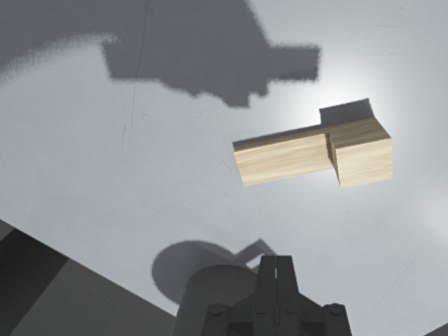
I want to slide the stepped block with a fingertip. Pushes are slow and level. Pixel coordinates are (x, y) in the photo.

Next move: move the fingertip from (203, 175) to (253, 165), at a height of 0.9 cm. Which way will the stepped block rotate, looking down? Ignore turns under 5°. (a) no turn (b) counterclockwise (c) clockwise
a
